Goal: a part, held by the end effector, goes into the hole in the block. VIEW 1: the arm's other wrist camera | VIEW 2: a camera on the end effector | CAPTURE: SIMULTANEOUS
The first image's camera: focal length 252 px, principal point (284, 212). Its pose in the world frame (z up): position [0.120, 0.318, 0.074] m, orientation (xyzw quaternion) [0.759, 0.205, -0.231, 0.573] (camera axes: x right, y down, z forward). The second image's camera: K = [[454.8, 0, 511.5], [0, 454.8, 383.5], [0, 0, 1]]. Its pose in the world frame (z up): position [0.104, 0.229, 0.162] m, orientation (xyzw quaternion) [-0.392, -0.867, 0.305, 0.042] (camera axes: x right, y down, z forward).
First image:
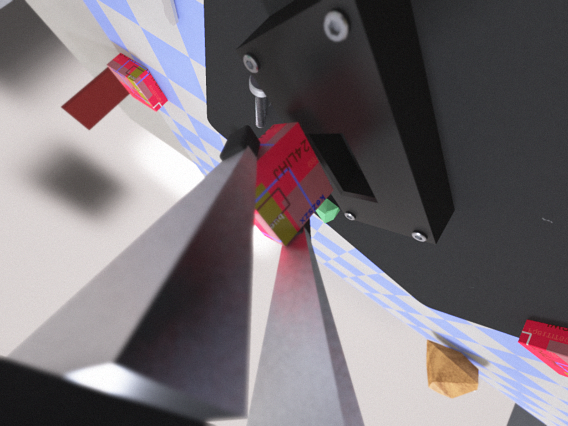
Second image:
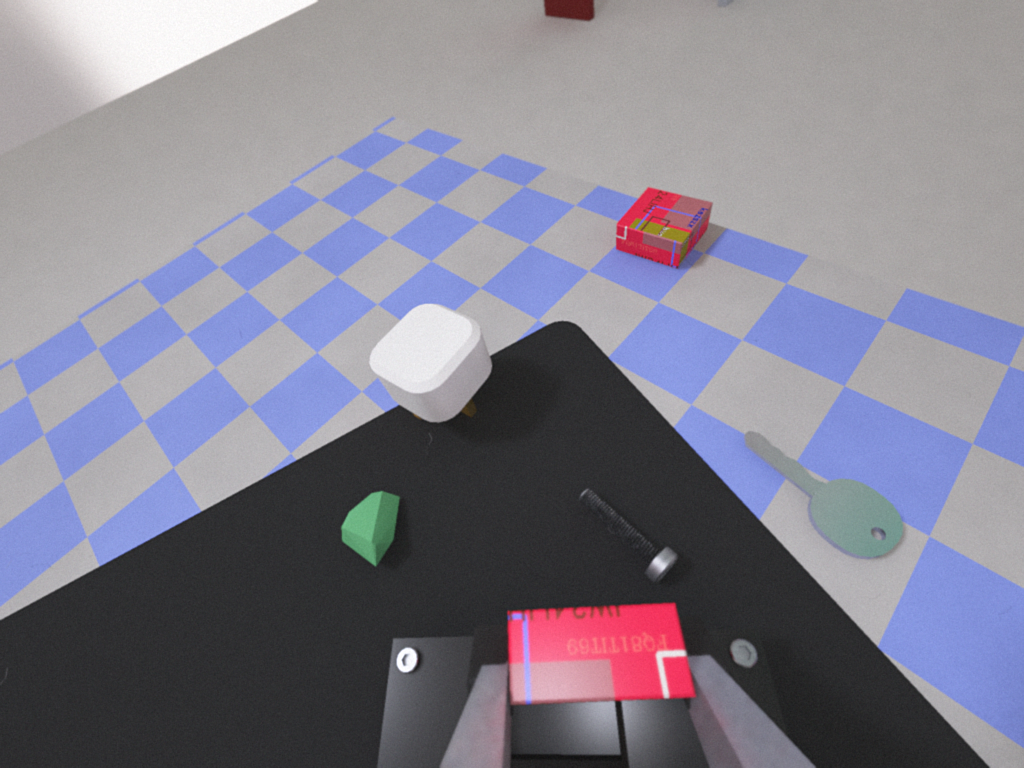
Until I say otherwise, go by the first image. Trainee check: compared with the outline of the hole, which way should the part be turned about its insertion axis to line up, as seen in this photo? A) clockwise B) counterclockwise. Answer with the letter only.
A
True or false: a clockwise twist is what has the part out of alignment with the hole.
False
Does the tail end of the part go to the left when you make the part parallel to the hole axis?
no
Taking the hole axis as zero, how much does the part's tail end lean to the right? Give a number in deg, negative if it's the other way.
-5
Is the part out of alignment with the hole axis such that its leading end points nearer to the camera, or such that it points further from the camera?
further
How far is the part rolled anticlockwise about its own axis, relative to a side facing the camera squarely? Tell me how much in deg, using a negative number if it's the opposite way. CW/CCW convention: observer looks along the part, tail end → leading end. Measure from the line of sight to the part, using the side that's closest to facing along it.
-30
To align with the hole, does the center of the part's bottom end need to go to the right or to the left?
right
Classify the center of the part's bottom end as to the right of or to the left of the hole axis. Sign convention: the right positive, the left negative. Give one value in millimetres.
-15.5
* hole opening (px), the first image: (341, 169)
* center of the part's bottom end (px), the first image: (305, 157)
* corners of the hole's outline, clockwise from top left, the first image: (306, 136), (341, 136), (374, 200), (341, 193)
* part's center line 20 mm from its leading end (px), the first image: (274, 189)
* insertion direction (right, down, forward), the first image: [0.59, -0.78, 0.24]
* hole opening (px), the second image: (543, 714)
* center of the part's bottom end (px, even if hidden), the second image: (584, 664)
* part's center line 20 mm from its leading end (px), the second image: (591, 657)
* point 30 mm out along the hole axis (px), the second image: (527, 717)
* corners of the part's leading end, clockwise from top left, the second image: (518, 634), (644, 628), (656, 696), (521, 702)
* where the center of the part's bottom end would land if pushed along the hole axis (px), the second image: (585, 665)
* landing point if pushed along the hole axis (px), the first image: (312, 148)
